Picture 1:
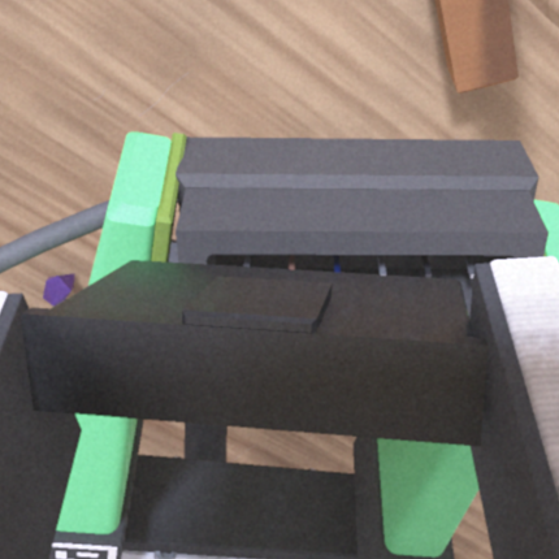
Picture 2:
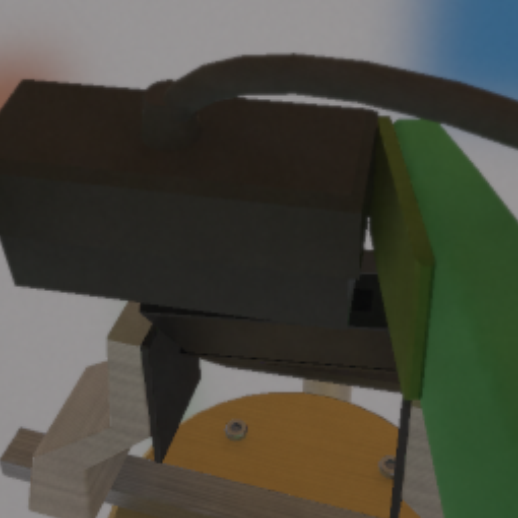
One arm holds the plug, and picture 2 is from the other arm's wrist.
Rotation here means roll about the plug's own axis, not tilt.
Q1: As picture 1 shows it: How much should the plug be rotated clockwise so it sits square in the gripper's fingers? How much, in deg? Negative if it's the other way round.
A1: -6
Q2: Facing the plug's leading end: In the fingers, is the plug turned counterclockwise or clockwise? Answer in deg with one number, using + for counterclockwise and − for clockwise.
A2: 6
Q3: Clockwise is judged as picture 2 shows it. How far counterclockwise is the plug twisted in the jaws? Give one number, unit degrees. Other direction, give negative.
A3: 6
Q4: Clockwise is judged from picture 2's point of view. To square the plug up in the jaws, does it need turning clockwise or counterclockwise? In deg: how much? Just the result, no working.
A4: Clockwise, 6 degrees
